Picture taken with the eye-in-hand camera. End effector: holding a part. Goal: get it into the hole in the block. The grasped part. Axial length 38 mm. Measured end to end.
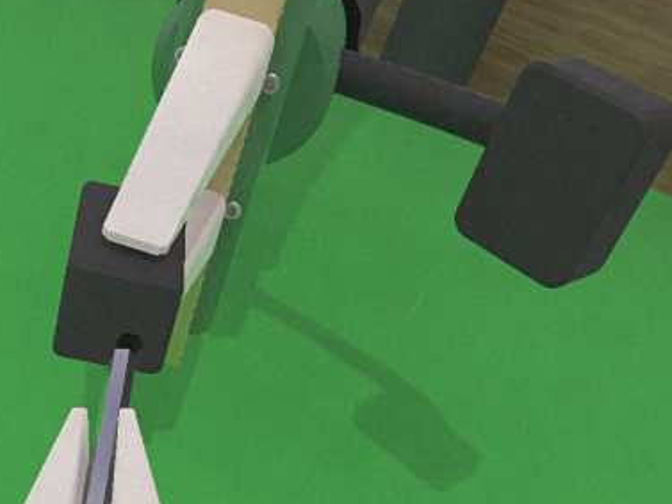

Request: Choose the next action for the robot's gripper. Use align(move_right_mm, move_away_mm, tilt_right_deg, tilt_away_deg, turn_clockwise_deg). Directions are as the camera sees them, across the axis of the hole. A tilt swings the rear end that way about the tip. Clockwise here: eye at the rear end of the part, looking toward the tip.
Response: align(0.8, 7.7, 3, -1, 12)
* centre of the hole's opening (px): [129, 344]
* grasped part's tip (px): [122, 357]
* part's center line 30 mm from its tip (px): [99, 488]
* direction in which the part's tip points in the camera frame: [0.08, -0.67, 0.74]
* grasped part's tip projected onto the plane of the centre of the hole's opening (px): [127, 307]
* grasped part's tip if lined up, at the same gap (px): [124, 395]
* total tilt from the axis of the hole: 3°
